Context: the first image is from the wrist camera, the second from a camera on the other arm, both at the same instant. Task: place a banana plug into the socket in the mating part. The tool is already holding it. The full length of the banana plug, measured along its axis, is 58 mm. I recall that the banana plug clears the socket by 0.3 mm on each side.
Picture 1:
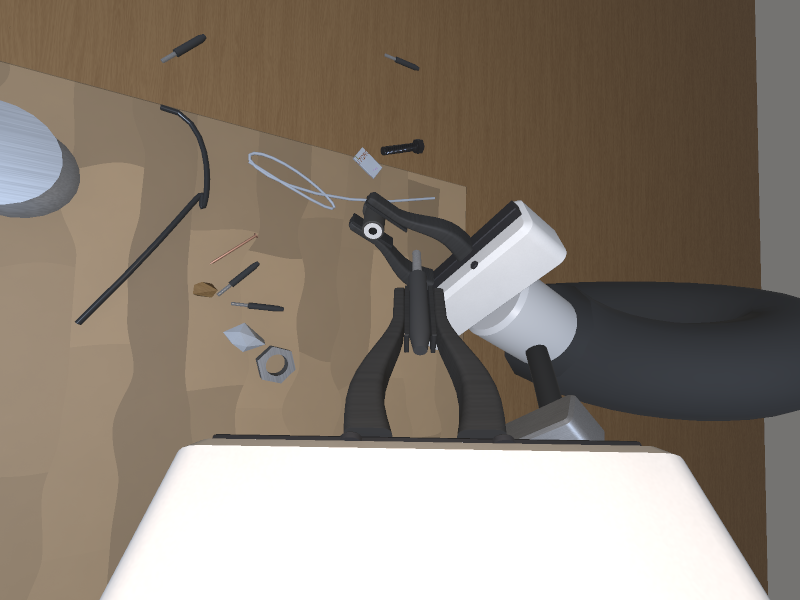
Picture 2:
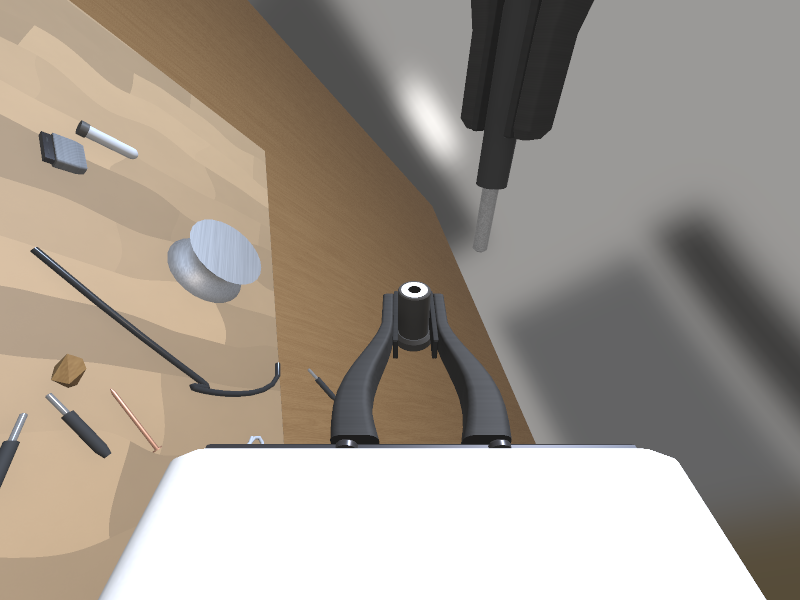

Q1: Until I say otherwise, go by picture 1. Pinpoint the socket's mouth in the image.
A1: (372, 231)
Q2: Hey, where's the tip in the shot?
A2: (416, 252)
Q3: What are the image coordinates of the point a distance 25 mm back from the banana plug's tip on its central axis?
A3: (417, 287)
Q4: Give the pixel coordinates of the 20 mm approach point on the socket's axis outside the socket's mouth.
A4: (369, 253)
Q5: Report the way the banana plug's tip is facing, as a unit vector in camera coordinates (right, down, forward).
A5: [0.01, -0.67, 0.74]
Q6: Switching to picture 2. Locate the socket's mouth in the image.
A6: (414, 289)
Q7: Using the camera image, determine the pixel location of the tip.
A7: (479, 249)
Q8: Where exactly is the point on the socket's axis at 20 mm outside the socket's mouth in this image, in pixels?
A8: (416, 238)
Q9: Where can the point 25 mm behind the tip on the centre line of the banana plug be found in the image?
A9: (496, 154)
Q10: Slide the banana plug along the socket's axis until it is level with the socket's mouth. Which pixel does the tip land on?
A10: (468, 317)
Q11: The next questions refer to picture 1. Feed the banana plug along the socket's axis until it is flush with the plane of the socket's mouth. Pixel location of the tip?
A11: (415, 225)
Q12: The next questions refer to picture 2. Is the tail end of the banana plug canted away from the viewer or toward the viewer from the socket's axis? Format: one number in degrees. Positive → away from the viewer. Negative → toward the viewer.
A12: 0.8
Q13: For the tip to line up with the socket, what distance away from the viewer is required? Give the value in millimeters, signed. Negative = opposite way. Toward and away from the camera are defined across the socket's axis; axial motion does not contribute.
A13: 12.5
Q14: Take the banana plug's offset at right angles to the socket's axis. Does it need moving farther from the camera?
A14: Yes.
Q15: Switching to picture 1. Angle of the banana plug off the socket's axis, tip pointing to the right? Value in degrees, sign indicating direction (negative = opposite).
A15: -0.3
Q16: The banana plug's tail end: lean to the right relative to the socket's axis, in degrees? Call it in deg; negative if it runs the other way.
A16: 0.3
